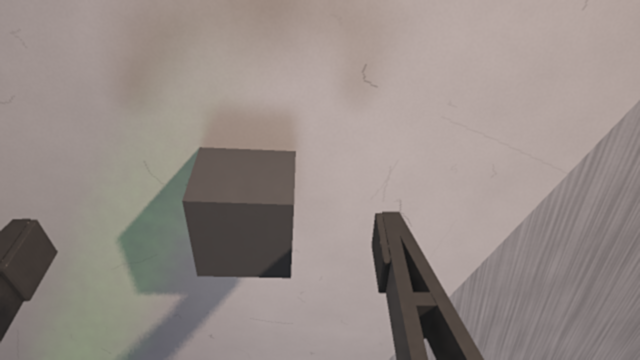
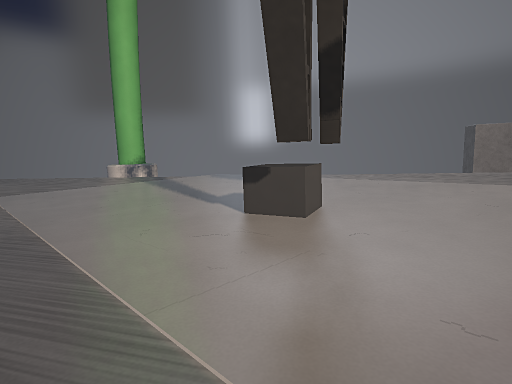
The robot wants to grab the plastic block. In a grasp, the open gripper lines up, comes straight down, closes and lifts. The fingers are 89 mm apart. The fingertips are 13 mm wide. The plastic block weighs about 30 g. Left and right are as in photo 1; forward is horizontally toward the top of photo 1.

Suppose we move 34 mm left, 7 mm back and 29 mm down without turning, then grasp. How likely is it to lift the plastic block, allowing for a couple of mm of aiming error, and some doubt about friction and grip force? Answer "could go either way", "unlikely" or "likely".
unlikely
